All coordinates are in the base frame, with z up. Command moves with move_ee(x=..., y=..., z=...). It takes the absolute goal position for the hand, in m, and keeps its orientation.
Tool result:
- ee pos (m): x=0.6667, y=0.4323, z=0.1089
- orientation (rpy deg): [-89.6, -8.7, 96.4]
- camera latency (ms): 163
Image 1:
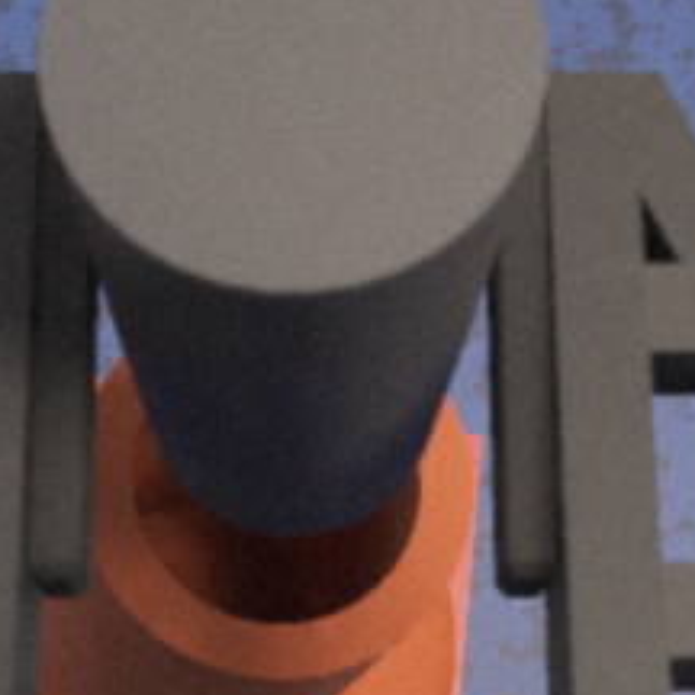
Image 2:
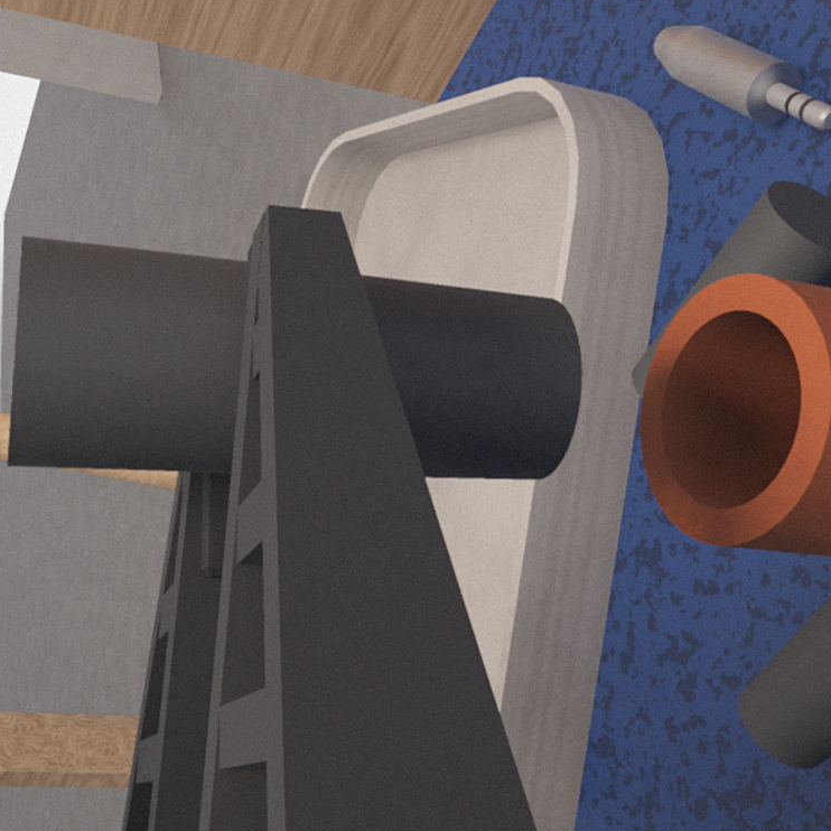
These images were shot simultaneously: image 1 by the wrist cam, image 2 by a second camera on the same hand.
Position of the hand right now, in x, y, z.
x=0.6667, y=0.4323, z=0.1089
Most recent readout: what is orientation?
[-89.6, -8.7, 96.4]
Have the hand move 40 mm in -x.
move_ee(x=0.6267, y=0.4323, z=0.1089)
